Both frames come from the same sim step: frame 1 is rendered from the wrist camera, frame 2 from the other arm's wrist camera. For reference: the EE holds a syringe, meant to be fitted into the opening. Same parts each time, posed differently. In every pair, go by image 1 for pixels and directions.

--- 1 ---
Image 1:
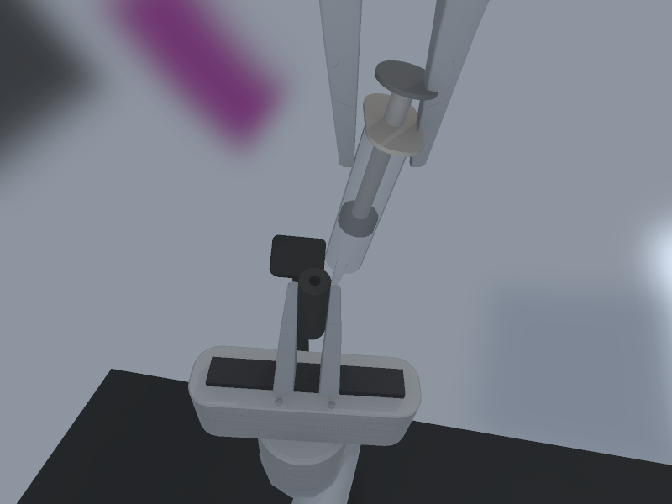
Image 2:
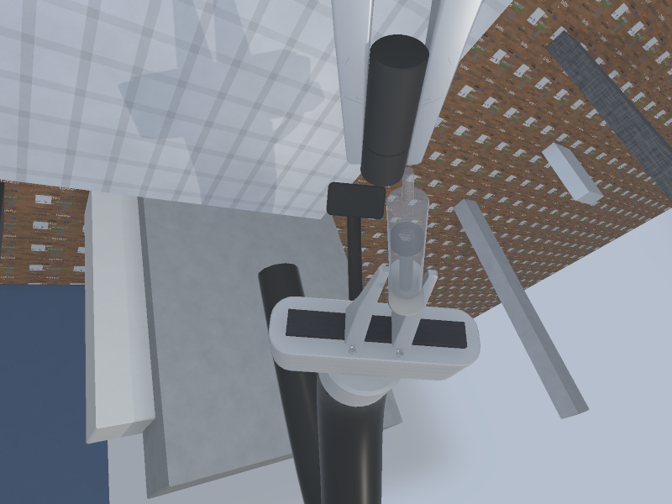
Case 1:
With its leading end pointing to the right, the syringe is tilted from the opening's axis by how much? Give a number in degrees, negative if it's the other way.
-7.5

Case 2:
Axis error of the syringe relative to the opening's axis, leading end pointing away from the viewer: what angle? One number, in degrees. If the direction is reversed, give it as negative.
-3.7

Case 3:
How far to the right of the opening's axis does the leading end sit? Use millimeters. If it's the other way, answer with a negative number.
10
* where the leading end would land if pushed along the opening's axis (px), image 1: (335, 282)

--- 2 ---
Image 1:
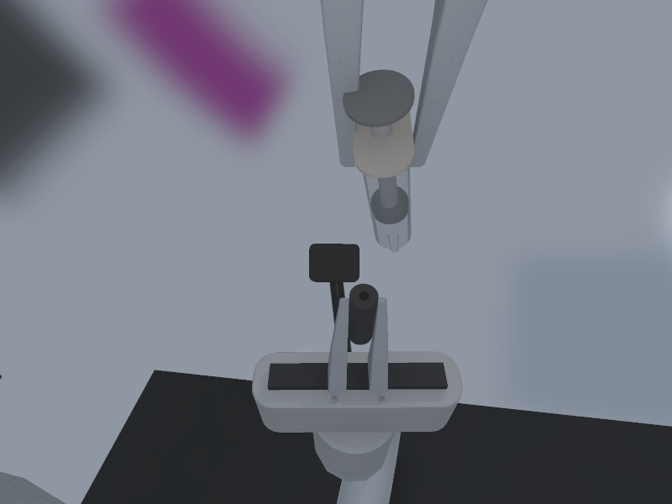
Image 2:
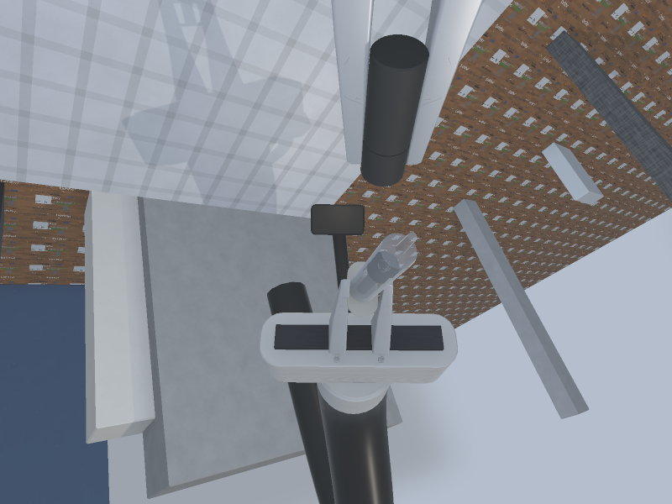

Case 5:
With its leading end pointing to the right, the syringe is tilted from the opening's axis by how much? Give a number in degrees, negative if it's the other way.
7.7

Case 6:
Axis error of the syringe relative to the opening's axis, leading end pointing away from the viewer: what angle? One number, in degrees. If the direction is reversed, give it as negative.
12.8

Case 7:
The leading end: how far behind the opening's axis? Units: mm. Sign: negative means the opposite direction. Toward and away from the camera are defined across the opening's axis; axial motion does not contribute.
14

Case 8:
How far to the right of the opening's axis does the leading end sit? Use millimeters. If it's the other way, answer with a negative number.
12
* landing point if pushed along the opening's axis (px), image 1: (389, 277)

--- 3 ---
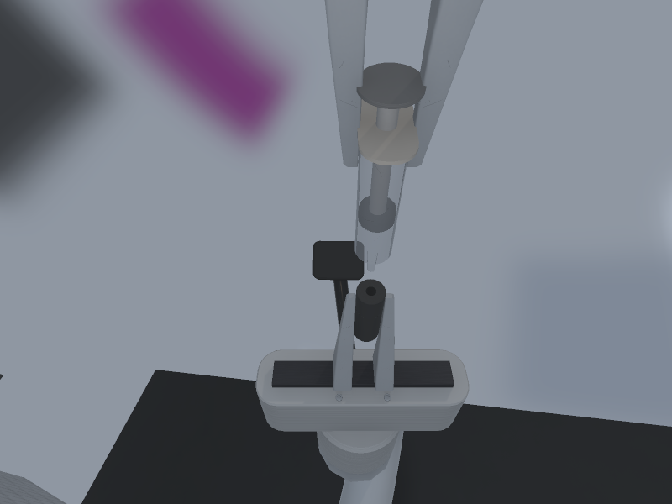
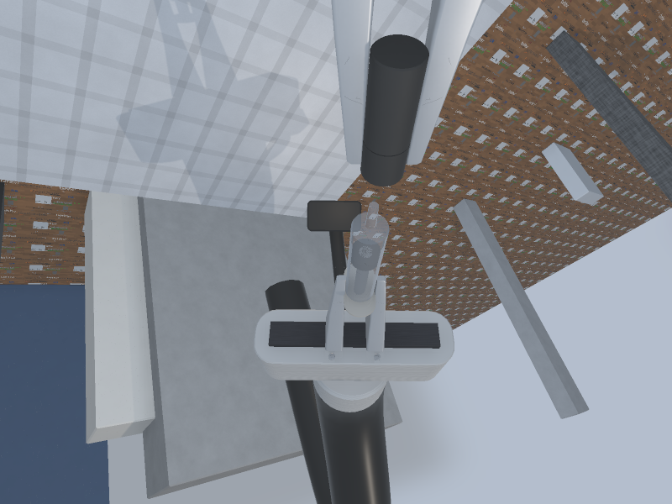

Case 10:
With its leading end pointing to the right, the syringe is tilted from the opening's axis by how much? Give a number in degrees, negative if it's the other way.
0.4

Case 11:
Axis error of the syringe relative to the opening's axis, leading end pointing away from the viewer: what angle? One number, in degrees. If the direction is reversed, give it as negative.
2.6

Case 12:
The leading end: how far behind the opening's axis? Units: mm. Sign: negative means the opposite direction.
1

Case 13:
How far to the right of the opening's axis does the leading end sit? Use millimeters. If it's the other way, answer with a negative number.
-2
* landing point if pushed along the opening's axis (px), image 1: (368, 289)

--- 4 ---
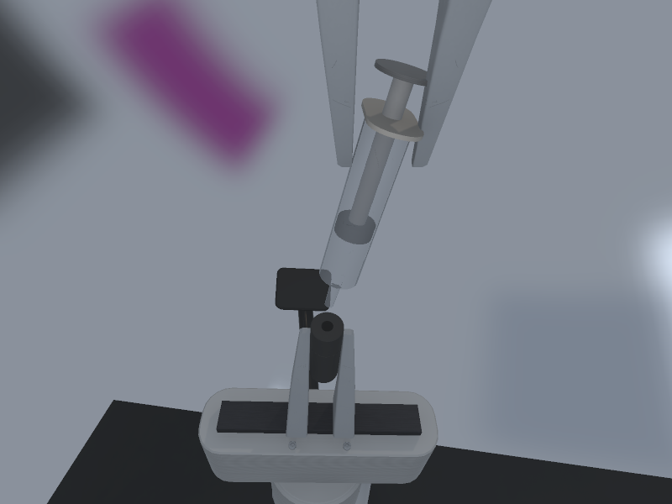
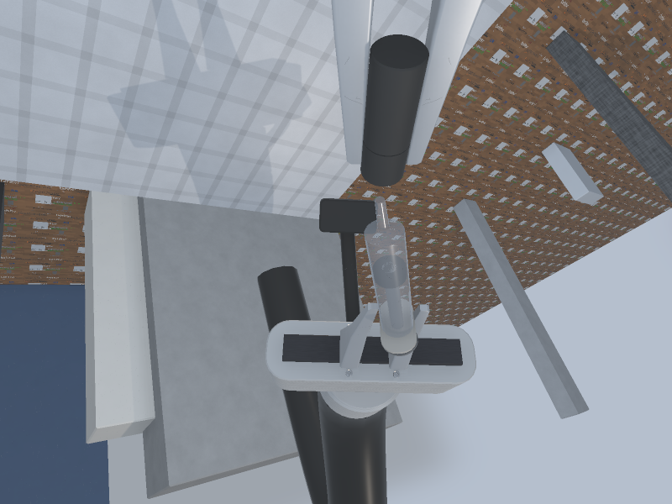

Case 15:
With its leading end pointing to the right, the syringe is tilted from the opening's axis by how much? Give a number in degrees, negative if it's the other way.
-10.2

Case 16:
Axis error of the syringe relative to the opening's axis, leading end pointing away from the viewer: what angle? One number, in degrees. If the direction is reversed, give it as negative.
-13.8

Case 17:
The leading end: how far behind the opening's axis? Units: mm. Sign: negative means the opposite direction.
4
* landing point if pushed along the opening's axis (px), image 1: (327, 319)
